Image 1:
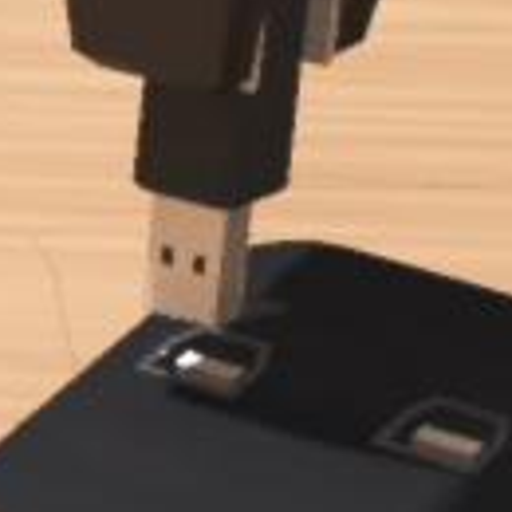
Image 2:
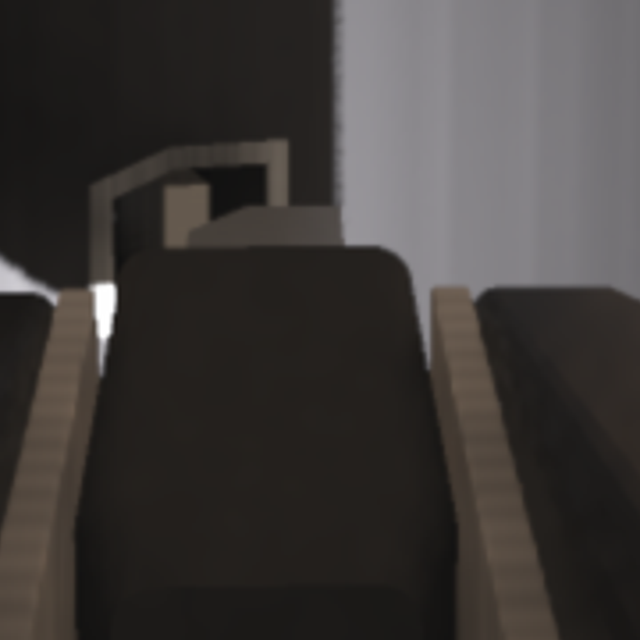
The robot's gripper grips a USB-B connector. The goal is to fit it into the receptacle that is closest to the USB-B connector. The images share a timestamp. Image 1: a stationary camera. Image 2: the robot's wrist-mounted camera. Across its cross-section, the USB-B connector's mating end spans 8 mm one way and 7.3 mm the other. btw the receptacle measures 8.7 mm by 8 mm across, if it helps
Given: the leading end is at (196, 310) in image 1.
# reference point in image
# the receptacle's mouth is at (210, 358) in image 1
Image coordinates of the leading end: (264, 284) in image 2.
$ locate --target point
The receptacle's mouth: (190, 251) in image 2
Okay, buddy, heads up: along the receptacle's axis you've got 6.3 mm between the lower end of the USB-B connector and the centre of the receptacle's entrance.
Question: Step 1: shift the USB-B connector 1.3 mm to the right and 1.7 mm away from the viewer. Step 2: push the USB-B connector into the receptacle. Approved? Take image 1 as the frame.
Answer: No. Swing the USB-B connector's rear end 7.2° to the left and 13.3° toward the viewer, pivoting on its leading end. Then make that move, and push it straight in.
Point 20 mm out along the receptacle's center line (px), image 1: (207, 173)
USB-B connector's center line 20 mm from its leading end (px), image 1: (219, 105)
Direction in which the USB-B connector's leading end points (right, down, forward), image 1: [-0.11, 0.99, 0.10]
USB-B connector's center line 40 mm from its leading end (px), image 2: (267, 636)
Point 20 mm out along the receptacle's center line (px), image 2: (299, 371)
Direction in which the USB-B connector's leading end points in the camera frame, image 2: [-0.04, -0.18, 0.98]
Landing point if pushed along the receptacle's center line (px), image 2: (232, 251)
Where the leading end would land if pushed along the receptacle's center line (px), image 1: (197, 368)
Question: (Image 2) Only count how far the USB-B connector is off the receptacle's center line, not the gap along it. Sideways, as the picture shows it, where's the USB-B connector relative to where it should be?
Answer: Too far right
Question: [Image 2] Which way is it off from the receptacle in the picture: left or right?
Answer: Right
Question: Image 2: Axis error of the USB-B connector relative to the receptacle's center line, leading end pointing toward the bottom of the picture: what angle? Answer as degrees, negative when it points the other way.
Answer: -0.8
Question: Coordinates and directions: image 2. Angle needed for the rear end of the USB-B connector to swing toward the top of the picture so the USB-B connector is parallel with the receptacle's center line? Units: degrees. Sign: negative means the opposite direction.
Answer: 0.8
